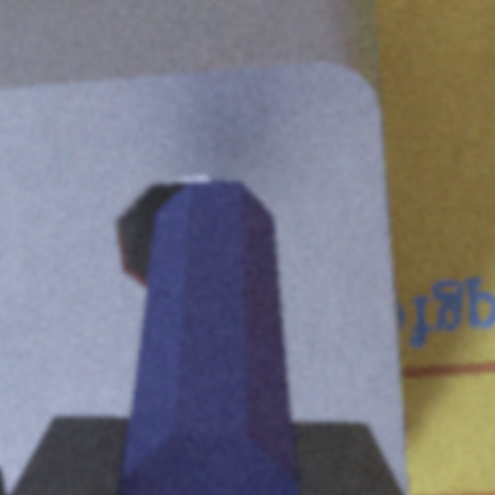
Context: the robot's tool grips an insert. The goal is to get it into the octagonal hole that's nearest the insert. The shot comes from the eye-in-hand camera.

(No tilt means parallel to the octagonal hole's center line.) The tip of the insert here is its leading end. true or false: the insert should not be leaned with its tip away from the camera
true
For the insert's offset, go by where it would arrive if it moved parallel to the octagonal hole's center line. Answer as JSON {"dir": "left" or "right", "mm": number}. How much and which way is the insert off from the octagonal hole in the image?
{"dir": "right", "mm": 3.6}
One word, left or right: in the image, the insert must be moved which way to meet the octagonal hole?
left
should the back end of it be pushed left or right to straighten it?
left
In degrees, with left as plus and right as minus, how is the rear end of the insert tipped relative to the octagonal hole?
-2°
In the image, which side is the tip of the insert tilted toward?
Left
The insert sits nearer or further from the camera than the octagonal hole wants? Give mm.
Nearer, 7.7 mm.
